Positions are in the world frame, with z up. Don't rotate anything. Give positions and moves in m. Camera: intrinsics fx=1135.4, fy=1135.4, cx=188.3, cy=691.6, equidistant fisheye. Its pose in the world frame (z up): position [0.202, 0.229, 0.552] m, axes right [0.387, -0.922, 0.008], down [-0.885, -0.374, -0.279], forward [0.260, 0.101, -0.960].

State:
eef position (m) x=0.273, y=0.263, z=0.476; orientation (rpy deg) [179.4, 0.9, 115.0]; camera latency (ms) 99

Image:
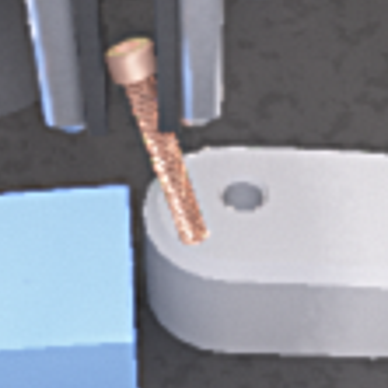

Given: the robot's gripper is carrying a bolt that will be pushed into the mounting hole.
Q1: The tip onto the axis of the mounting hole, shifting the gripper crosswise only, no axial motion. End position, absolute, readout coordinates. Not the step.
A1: x=0.283, y=0.261, z=0.476
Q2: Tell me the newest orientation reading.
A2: [179.4, 0.9, 115.0]
